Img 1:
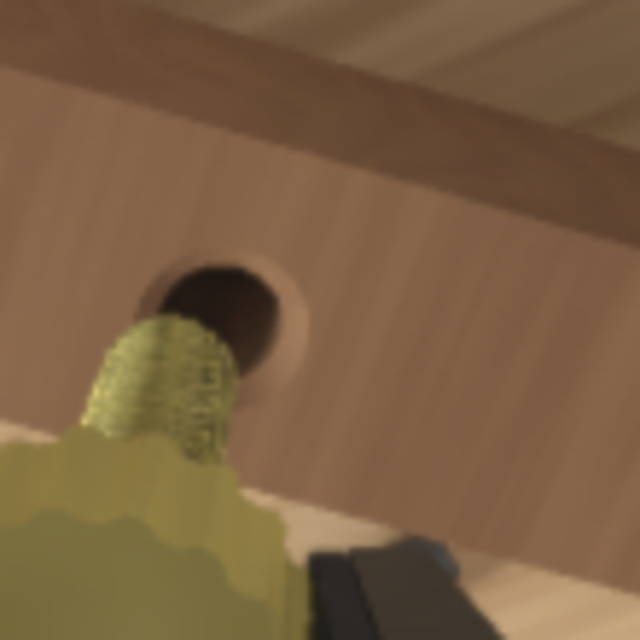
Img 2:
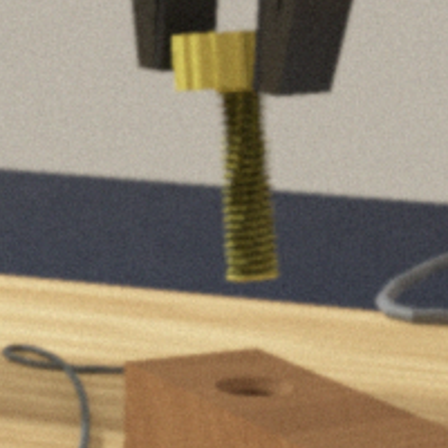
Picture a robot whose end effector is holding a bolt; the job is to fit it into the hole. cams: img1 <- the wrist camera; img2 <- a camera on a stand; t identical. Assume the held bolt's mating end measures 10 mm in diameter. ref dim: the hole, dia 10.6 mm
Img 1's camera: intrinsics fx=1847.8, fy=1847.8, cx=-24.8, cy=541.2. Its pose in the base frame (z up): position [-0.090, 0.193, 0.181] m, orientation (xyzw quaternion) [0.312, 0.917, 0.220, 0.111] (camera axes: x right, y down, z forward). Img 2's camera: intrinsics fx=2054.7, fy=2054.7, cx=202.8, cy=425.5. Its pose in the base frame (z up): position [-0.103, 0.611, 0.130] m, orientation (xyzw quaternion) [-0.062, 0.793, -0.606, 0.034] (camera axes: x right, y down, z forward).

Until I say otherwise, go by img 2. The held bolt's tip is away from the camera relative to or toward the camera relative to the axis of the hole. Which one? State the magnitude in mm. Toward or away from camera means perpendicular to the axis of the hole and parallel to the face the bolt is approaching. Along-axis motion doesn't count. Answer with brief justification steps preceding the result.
Img 2: leading end at (253, 277), hole at (253, 386)
Img 1: leading end at (169, 377), hole at (220, 332)
Let g be the gap along the axis, d the offset away from img 2's camera, and s the offset to the right in img 2
s ≈ -0.7 mm
In img 2 it looks 20.1 mm out along the axis: 0.97 g + 0.25 d = 20.1
In img 1 it looks 2.7 mm out along the axis: 0.38 g - 0.77 d - 0.52 s = 2.7
Solving: g = 19.1 mm, d = 6.4 mm
So: 6.4 mm away
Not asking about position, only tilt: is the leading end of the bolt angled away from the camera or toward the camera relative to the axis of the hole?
toward
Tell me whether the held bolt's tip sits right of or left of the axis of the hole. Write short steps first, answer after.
Leading end at (253, 277), hole at (253, 386)
Gap along the axis ≈ 19.2 mm
Pushed straight in, it lands at (250, 378)
Its miss has a component of 3.6 px left
Scale that way ≈ 5.37 px/mm
Offset = 3.6 / 5.37 = 0.7 mm
So: left
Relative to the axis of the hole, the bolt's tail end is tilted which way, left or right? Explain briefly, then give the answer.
Leading end at (253, 277)
30 mm back along its center line: (242, 114)
If it were straight, that would be at (258, 115)
The difference has a component of 15.3 px left
At about 5.49 px/mm, that's 15.3 / 5.49 = 2.8 mm
Its tail end leans asin(2.8 / 30) = 5° that way, so its leading end points right
So: left
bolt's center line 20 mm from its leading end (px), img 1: (136, 500)
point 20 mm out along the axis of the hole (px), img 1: (234, 434)
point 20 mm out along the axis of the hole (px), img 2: (257, 280)
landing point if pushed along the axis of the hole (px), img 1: (163, 285)
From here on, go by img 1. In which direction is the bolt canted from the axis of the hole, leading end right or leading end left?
right
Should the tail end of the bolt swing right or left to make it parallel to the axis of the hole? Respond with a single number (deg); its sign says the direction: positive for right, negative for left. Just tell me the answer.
7
